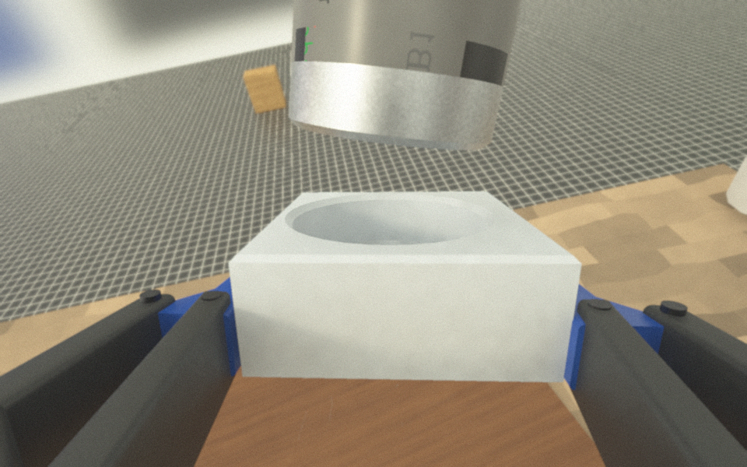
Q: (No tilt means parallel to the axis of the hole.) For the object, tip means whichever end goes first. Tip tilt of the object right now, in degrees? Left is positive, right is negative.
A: +7.4°
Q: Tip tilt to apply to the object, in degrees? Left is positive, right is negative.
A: -7.4°
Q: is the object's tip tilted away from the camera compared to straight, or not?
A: yes
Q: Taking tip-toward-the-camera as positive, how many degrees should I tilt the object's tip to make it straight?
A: 2.1 degrees
